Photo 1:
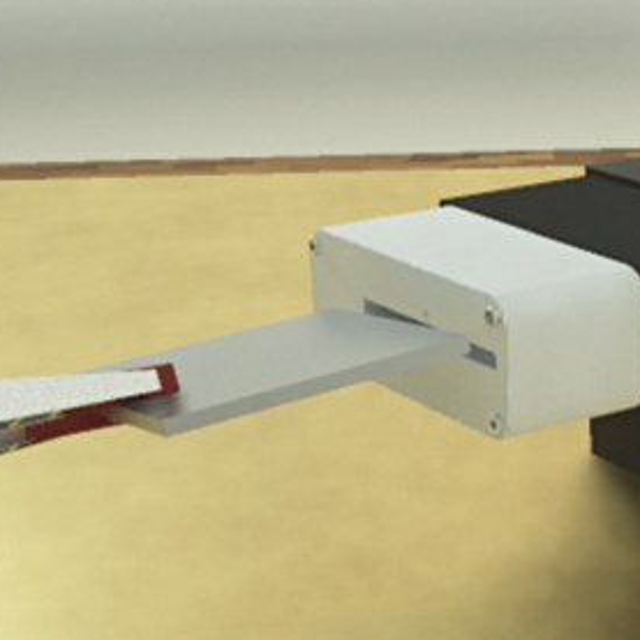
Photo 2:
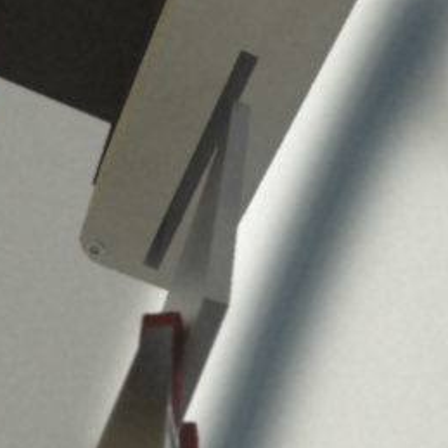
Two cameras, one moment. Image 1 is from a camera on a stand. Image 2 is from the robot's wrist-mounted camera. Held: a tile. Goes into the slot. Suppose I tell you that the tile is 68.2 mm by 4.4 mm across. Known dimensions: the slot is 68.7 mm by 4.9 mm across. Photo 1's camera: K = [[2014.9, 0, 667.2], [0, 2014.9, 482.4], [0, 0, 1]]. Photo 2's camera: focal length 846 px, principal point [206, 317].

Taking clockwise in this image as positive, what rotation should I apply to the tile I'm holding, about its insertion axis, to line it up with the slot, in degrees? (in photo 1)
+6°

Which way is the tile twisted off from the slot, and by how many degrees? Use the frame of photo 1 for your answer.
Counterclockwise, 6°

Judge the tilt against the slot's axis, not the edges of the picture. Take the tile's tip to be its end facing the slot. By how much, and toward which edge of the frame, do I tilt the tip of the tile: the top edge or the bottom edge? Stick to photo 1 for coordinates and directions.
3° toward the bottom edge

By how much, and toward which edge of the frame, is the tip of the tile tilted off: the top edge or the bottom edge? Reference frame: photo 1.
3° toward the top edge

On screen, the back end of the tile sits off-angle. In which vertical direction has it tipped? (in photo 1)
Down

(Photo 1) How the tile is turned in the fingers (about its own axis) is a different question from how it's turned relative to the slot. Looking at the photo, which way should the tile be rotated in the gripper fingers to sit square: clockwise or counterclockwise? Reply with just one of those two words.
counterclockwise

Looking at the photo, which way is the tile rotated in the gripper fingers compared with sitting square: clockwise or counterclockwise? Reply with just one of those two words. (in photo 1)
clockwise

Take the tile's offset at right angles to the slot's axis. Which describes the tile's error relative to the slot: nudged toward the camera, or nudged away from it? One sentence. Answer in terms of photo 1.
It's nudged toward the camera.

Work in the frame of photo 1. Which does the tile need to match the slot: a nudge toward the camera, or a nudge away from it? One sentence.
It needs a nudge away from the camera.

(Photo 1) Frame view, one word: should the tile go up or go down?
down

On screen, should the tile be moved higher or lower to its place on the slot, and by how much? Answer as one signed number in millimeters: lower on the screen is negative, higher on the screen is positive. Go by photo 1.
-3 mm
